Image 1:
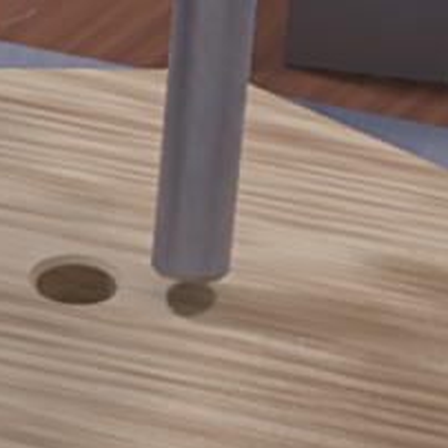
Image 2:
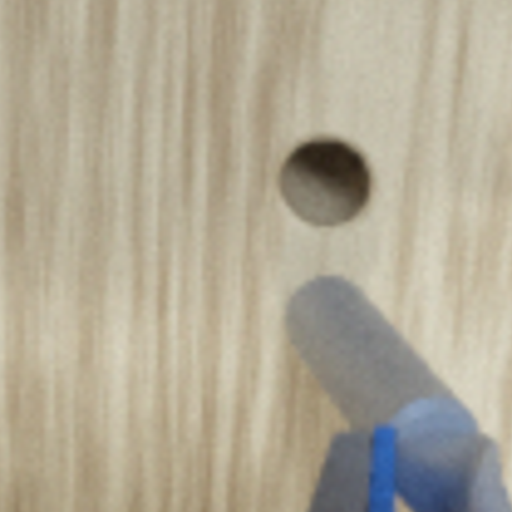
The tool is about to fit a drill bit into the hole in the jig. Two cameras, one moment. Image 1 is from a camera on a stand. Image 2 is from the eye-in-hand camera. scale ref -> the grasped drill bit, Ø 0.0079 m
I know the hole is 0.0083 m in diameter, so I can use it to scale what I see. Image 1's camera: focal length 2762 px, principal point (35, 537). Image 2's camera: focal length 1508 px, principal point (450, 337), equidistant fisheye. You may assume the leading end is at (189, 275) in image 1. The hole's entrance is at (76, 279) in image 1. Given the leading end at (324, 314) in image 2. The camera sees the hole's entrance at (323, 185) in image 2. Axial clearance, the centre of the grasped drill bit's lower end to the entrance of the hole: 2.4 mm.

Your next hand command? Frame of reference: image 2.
Tilt the drill bit's back end 19 degrees left and 7 degrees away from the camera, pivoting on its leading end. Shift the drill bit 2.6 mm left and 11.1 mm toward the camera. Then guide it straight in.
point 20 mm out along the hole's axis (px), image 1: (85, 101)
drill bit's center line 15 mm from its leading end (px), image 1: (203, 125)
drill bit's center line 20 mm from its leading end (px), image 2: (390, 397)
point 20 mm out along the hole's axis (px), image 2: (303, 264)
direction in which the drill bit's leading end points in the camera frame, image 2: [-0.34, -0.34, 0.88]
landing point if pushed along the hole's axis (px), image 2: (326, 304)
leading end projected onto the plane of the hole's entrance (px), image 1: (187, 296)
